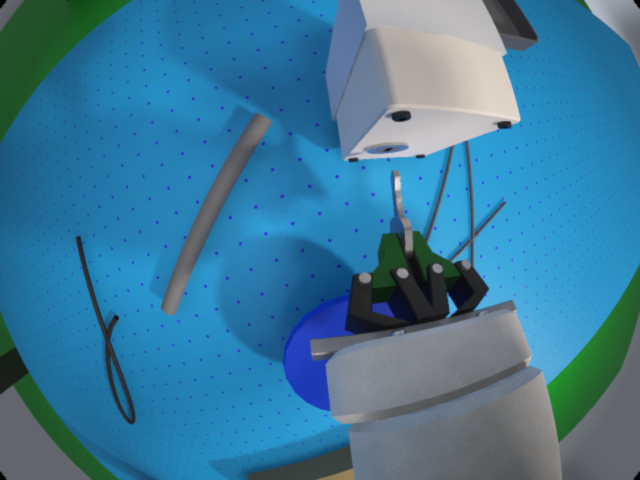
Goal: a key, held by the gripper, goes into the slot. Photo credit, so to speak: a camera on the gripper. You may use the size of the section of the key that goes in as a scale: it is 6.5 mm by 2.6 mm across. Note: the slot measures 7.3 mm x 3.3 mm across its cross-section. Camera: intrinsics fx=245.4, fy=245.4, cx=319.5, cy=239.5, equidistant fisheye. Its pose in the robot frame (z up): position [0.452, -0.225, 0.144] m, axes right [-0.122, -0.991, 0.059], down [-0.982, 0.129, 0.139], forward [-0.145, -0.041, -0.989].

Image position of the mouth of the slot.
(387, 149)
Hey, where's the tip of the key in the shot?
(394, 170)
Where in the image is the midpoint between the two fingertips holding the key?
(398, 242)
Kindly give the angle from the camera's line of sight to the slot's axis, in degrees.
79 deg
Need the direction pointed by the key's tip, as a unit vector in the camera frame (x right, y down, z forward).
[-0.11, -0.98, -0.13]
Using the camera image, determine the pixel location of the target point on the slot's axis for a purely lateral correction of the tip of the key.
(390, 170)
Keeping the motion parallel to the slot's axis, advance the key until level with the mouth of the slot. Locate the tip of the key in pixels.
(391, 149)
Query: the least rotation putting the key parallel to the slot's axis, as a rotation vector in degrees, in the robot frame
[0, -1, 1]
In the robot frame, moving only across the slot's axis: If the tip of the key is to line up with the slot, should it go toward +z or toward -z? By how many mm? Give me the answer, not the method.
+z, 1 mm
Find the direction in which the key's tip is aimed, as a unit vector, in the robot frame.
[1.00, -0.01, -0.01]
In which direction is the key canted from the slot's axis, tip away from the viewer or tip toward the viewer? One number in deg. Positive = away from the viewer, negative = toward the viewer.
+1
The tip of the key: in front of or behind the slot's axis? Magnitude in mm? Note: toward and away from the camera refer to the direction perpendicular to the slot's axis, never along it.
Hard to tell from this view: probably between 5 mm in front and 5 mm behind. I'd look again from closer, or from another side.
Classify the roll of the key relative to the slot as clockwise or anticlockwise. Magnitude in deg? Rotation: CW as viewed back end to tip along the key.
Can't tell exactly from this view: somewhere between 4 deg clockwise and 30 deg anticlockwise. I'd look again from closer, or from another side.
